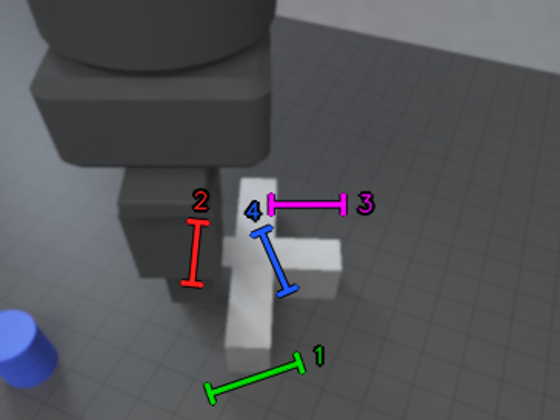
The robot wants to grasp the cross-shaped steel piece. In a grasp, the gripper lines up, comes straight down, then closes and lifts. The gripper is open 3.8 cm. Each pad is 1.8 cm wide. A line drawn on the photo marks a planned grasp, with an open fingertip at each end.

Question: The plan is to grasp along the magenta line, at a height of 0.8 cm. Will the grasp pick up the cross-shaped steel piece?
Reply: No
